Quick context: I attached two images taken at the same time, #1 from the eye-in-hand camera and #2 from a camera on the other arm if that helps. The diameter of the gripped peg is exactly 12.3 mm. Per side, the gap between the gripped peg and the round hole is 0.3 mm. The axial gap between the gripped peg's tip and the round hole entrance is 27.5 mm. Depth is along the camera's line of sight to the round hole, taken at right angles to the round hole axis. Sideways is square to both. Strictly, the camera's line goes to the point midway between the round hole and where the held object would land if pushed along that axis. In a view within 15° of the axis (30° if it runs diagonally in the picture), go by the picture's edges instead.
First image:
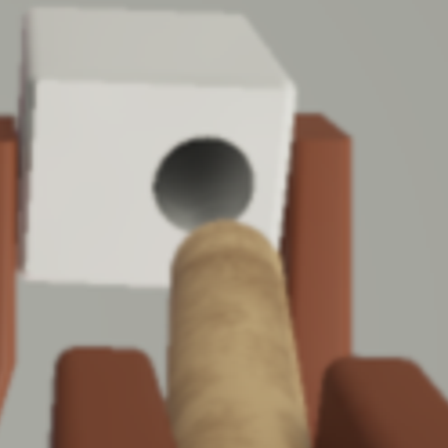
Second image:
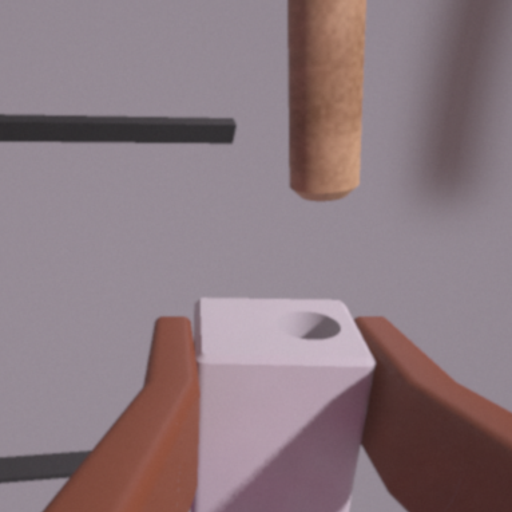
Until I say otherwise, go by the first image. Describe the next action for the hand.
Tilt the gripped peg's back end 5° to the right and 3° further from the camera, pivoting on its tip. Shift the gripped peg 1.1 mm to the right and 1.5 mm nearer to the camera. Then guide it straight in.
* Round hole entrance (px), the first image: (203, 185)
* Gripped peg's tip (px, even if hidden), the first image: (225, 268)
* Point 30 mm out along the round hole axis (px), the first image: (233, 259)
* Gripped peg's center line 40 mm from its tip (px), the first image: (233, 403)
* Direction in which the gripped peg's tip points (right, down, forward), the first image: [0.17, -0.35, 0.92]
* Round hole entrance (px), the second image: (308, 325)
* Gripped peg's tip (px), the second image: (323, 195)
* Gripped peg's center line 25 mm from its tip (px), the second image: (325, 45)
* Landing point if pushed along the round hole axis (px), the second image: (307, 329)
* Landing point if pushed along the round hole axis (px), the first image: (199, 199)
